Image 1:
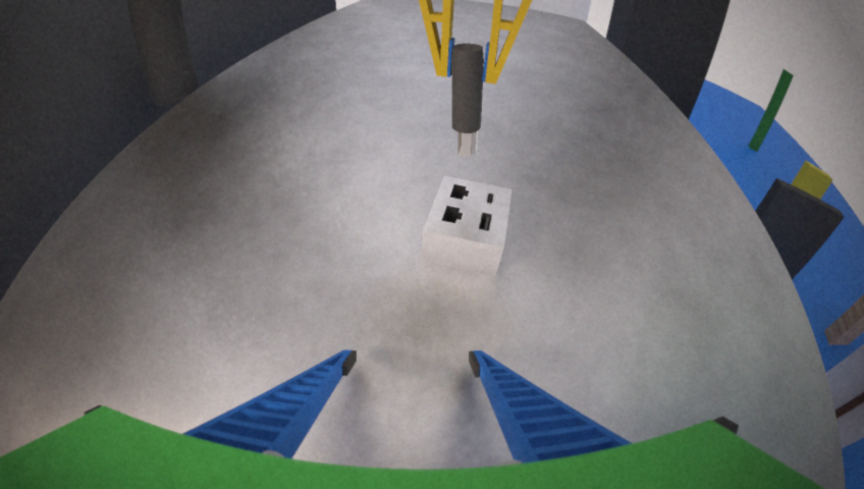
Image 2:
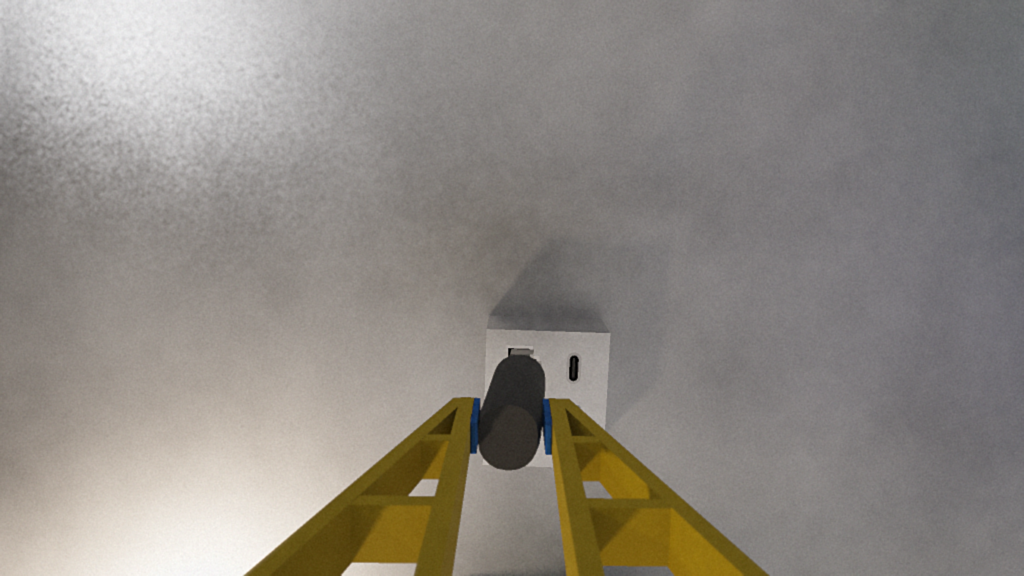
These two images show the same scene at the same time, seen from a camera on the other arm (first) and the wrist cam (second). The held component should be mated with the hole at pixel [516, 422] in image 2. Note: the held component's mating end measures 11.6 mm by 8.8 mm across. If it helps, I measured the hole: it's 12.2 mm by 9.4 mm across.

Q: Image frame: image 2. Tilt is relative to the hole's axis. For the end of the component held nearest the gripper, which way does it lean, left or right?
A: left
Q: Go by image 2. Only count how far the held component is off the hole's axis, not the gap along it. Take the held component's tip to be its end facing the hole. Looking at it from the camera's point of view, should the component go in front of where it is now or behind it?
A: behind
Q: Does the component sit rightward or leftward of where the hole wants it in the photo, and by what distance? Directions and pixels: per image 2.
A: Rightward, 2.3 mm
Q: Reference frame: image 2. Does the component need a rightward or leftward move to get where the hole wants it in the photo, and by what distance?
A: Leftward, 2.3 mm
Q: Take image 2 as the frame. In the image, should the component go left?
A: Yes
